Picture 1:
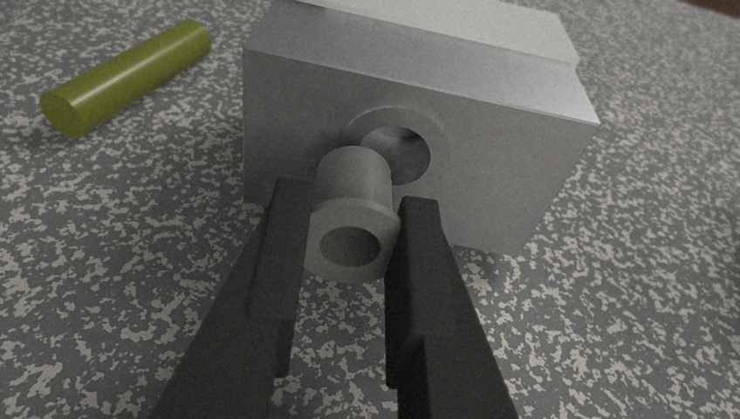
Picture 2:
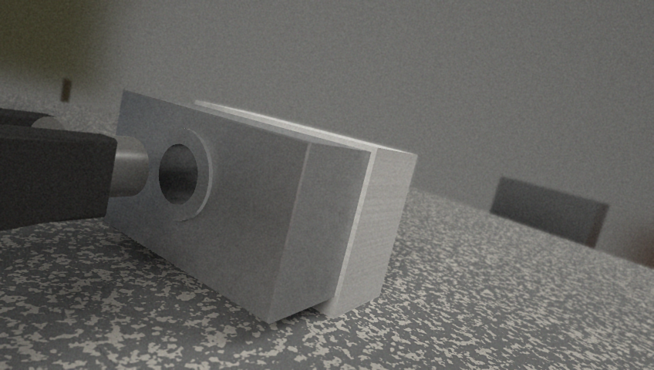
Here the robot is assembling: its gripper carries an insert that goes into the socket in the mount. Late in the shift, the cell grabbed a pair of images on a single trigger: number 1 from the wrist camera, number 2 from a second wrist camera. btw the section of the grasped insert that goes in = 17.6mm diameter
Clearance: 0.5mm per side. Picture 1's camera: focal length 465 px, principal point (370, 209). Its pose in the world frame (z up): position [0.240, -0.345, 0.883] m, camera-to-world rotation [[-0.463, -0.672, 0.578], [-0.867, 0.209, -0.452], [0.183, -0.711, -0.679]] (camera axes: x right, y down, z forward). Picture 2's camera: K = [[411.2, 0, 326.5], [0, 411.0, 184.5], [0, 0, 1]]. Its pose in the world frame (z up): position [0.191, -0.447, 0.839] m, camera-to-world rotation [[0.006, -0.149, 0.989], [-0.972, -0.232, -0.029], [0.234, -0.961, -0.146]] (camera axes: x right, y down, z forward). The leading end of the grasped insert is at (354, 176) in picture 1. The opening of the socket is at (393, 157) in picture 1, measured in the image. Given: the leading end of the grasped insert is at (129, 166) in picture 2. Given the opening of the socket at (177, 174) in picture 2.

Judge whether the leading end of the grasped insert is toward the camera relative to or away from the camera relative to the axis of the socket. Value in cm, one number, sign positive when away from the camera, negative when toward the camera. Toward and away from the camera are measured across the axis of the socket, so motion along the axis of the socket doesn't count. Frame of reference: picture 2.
0.88
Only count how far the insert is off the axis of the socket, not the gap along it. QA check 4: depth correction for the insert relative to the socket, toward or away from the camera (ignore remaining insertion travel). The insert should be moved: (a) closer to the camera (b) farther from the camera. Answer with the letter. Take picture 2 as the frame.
a
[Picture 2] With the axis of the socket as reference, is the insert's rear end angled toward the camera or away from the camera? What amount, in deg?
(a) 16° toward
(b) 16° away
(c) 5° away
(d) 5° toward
d
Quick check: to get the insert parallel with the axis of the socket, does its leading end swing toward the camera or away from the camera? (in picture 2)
toward
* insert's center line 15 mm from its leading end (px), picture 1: (351, 220)
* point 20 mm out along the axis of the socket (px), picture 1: (388, 210)
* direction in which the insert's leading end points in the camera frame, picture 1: [0.01, -0.69, 0.72]
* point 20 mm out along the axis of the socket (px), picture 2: (112, 172)
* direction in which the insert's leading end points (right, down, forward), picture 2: [0.47, -0.02, 0.88]
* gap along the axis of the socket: 1.02 cm
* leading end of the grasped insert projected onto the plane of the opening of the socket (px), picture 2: (159, 168)
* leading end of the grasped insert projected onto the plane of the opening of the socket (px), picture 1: (359, 151)
